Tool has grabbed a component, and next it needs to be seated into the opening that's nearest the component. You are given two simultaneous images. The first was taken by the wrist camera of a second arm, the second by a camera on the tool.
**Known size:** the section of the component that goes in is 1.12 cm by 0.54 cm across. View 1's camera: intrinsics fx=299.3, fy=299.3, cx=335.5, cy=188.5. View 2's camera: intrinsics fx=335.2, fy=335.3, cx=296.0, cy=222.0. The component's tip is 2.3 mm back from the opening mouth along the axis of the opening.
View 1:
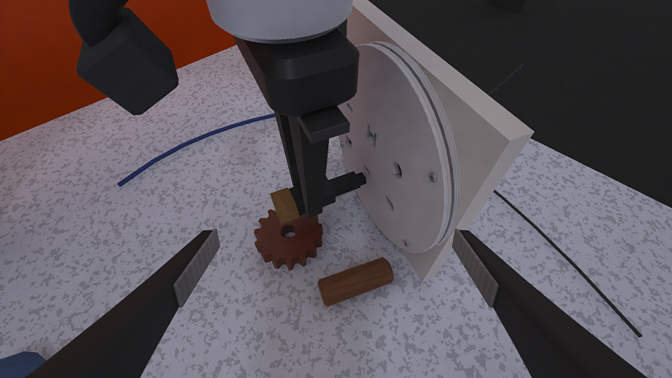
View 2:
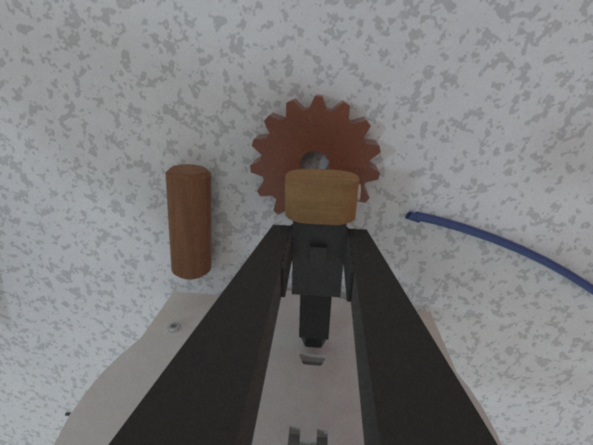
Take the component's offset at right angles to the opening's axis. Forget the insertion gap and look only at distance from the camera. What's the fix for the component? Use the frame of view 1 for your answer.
Move it toward the camera.
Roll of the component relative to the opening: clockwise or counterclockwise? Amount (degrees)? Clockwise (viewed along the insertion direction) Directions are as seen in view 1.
0°
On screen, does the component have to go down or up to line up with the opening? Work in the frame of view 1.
Up
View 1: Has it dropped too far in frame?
Yes
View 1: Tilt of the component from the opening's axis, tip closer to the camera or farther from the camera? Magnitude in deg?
1° farther
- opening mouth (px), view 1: [366, 170]
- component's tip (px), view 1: [363, 176]
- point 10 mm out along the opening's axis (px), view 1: [355, 174]
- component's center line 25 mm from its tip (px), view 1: [336, 186]
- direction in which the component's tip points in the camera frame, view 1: [0.91, -0.33, 0.26]
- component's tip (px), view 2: [313, 343]
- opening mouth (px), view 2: [312, 359]
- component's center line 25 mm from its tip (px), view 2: [315, 296]
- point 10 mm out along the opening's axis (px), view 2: [313, 341]
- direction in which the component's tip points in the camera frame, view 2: [-0.02, 0.91, 0.41]
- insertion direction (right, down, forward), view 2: [-0.03, 0.91, 0.41]
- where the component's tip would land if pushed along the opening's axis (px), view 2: [313, 347]
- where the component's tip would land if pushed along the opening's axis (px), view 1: [366, 176]
